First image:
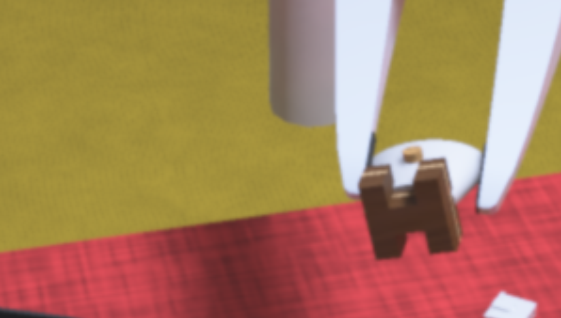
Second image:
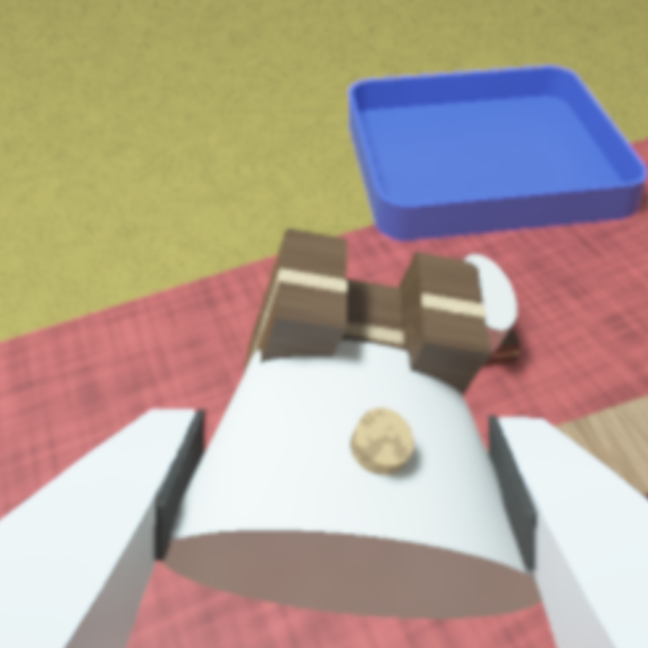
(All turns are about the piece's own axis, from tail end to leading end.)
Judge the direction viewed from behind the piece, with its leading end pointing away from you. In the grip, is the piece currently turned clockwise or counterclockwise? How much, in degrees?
14.1 degrees clockwise

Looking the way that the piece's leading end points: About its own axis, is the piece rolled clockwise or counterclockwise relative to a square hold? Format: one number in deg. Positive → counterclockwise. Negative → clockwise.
-14.1
